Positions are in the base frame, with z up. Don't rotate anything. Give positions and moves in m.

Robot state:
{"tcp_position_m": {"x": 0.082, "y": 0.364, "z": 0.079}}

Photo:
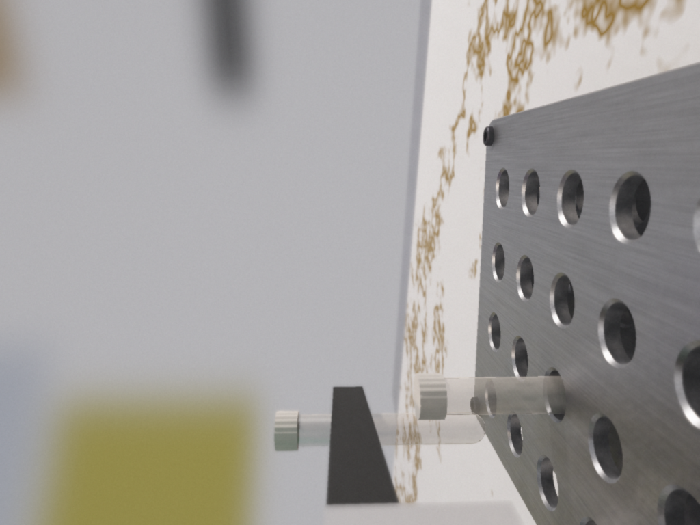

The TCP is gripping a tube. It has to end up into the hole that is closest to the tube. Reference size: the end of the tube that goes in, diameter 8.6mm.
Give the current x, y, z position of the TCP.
{"x": 0.082, "y": 0.364, "z": 0.079}
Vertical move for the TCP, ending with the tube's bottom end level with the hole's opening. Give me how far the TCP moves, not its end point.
{"x": 0.000, "y": 0.000, "z": -0.010}
